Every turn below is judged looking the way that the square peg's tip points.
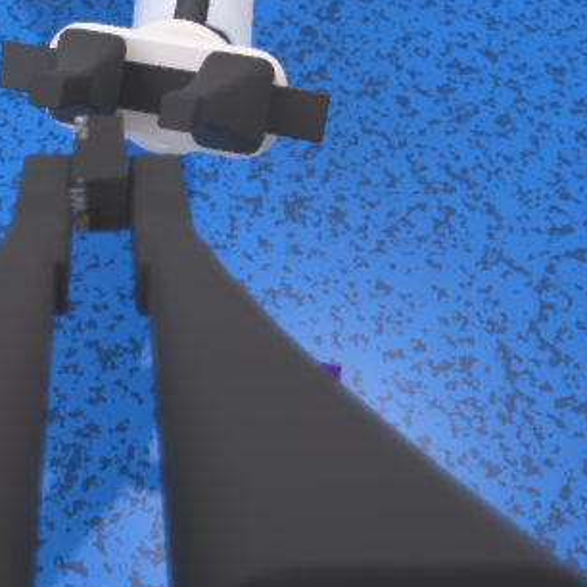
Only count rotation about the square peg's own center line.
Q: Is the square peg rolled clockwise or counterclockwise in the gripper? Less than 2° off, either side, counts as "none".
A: counterclockwise
